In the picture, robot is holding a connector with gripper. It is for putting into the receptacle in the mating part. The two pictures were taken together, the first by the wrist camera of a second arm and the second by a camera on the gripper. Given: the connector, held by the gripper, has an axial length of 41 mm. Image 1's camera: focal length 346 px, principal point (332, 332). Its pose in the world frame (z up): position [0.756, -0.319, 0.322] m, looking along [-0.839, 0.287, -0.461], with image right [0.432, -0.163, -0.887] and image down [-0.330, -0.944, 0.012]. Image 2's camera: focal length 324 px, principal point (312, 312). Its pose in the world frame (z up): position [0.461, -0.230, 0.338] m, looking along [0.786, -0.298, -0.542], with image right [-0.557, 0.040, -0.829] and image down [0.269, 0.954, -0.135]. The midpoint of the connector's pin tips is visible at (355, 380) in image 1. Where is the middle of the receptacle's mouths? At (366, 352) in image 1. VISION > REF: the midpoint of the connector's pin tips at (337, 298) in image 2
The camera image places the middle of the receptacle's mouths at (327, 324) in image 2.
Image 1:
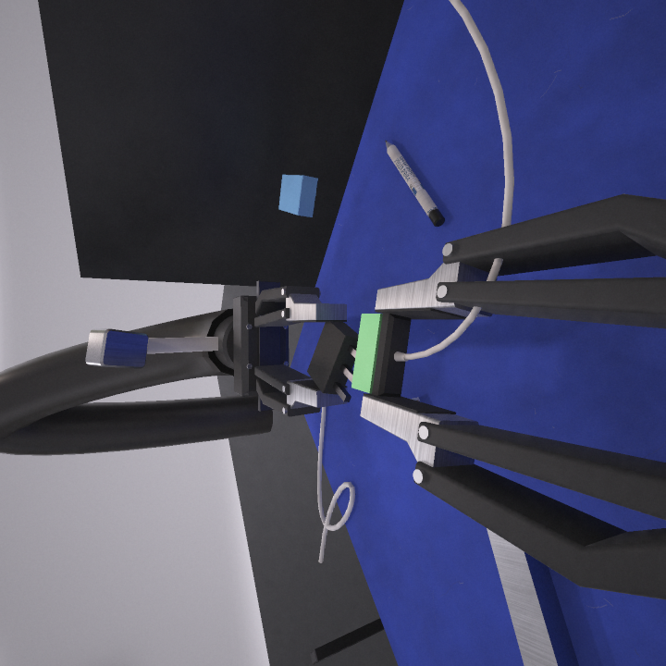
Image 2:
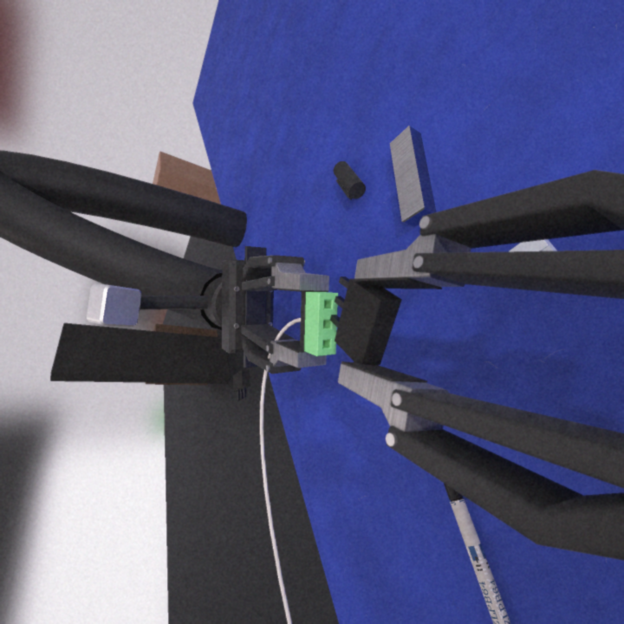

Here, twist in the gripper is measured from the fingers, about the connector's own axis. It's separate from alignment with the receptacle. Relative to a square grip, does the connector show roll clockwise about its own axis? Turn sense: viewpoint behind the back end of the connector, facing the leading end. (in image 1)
no
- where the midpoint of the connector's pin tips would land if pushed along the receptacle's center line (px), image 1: (364, 382)
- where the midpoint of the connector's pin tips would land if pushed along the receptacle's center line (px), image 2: (330, 298)
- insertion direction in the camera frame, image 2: [-0.49, -0.09, 0.86]
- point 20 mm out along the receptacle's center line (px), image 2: (347, 328)
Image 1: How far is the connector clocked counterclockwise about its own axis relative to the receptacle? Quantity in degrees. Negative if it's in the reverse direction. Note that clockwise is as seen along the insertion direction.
2
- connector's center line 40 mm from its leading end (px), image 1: (325, 347)
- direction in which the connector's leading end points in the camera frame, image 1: [0.42, 0.40, -0.82]
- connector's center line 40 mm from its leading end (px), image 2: (379, 334)
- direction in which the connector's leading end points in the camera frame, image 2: [-0.45, -0.45, 0.77]
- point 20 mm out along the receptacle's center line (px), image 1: (346, 349)
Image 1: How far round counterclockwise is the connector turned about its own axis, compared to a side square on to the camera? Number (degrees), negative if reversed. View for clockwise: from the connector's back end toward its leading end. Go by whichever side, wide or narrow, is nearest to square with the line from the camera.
-32
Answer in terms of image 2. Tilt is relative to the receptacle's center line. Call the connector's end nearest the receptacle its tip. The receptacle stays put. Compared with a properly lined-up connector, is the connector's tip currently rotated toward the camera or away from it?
The tip is rotated 3° toward the camera.
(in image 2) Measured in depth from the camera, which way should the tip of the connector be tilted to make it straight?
Away from the camera
